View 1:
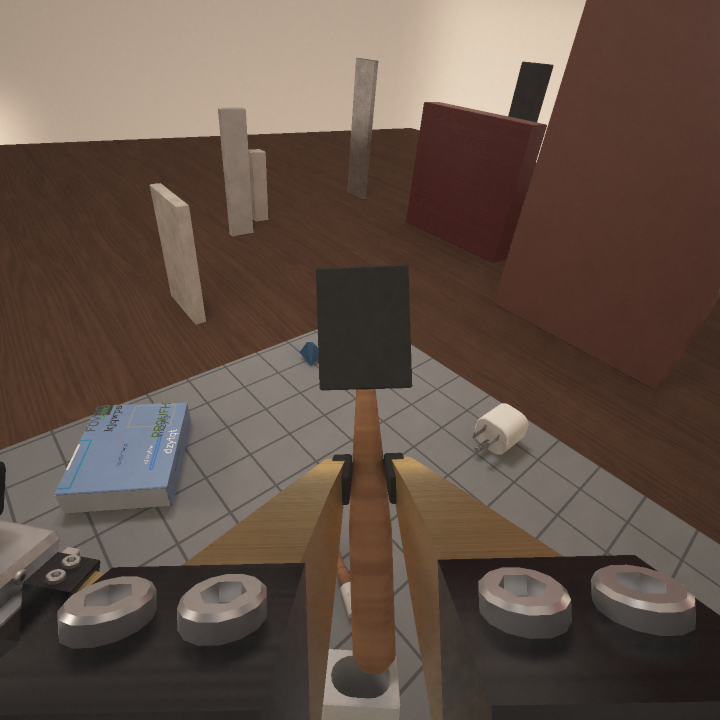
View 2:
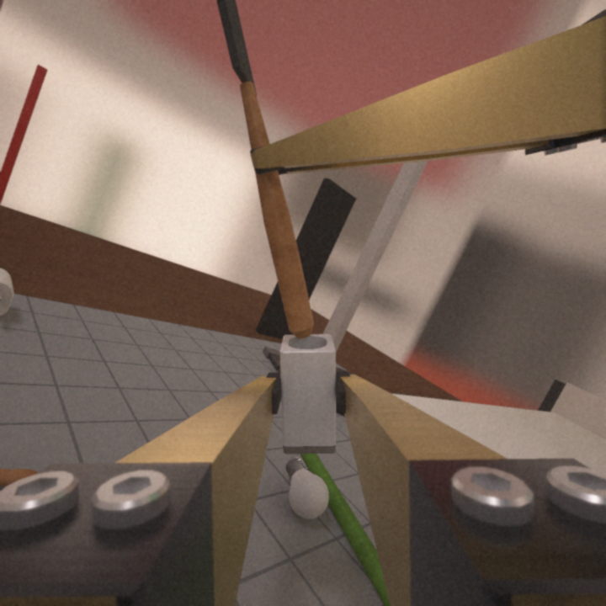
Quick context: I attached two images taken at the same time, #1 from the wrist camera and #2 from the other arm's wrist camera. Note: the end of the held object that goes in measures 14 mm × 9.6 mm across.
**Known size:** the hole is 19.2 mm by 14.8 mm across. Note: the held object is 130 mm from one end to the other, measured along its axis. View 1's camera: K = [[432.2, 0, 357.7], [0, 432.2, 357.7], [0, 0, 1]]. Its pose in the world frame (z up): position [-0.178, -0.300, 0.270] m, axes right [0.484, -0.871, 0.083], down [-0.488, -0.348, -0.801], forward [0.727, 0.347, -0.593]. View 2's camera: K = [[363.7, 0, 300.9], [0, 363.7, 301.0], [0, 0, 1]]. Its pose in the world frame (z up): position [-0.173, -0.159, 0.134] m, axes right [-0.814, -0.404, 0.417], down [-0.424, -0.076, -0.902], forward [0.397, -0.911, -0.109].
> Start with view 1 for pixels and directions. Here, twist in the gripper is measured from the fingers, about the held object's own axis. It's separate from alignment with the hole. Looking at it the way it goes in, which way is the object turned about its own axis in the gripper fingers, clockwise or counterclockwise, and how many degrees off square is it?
3° clockwise
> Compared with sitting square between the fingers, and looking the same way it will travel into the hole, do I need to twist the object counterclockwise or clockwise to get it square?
counterclockwise
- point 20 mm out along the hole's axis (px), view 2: (306, 290)
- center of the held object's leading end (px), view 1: (374, 667)
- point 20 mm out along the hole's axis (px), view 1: (364, 621)
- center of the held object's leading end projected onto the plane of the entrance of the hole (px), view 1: (374, 672)
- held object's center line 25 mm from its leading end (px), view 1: (372, 590)
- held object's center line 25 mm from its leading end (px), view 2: (289, 273)
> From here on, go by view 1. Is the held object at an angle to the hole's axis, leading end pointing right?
yes
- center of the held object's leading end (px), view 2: (303, 334)
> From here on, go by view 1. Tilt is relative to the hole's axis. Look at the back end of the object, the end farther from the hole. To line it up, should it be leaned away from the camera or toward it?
Toward it
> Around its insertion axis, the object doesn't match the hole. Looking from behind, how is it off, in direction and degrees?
Clockwise by 3°
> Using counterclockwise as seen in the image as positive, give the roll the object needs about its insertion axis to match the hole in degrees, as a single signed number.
3
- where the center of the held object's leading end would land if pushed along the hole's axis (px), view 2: (303, 339)
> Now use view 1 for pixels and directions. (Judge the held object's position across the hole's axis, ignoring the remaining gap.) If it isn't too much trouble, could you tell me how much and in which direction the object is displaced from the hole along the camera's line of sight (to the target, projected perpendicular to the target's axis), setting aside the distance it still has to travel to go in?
1.8 mm away from the camera
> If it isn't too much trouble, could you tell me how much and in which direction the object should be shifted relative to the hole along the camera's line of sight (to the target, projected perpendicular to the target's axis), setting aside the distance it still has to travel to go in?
1.8 mm toward the camera
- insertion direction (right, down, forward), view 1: [-0.05, 0.98, 0.18]
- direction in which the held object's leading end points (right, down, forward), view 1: [0.03, 1.00, -0.01]
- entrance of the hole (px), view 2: (307, 342)
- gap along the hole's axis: 1.9 mm
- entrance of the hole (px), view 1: (360, 675)
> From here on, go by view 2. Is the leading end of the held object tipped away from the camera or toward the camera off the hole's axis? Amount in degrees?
5 deg away
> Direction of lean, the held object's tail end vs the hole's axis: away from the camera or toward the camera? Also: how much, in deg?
5 deg toward
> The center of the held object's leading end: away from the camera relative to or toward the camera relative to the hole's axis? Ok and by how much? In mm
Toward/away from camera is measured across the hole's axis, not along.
4.3 mm away
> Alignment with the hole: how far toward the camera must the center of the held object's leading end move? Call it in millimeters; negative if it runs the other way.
4.3
